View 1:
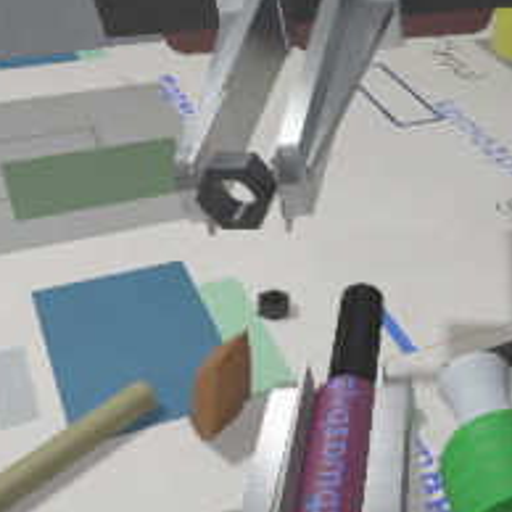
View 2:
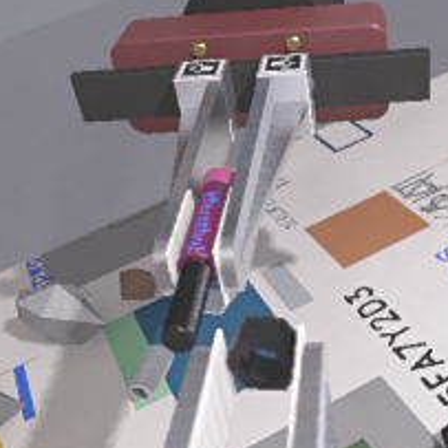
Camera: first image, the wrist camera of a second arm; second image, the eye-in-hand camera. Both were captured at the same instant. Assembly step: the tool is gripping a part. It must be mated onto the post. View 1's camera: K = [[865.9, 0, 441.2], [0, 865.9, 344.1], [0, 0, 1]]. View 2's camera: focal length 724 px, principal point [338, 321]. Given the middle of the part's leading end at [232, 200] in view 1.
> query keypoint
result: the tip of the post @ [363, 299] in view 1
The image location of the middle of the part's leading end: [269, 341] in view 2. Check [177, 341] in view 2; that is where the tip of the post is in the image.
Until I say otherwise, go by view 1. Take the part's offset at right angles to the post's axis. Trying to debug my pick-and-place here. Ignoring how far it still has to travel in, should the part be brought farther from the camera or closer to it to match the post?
Farther
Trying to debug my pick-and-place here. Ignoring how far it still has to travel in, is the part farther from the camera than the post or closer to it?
Closer
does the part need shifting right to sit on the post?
yes
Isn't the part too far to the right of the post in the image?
No
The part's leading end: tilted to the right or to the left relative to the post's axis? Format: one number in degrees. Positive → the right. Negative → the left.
-6
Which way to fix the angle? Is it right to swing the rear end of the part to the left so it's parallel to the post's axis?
Yes
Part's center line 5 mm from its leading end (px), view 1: [240, 187]
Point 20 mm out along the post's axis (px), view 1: [371, 237]
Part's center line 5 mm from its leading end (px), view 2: [264, 359]
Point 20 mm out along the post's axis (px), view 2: [158, 408]
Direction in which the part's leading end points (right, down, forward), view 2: [0.13, -0.66, 0.74]
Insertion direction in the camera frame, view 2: [0.02, -0.65, 0.76]
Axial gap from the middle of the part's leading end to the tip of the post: 15.5 mm
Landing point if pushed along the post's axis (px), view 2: [276, 290]
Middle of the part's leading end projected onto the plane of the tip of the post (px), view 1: [214, 247]
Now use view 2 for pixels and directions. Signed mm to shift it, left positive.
18.2 mm
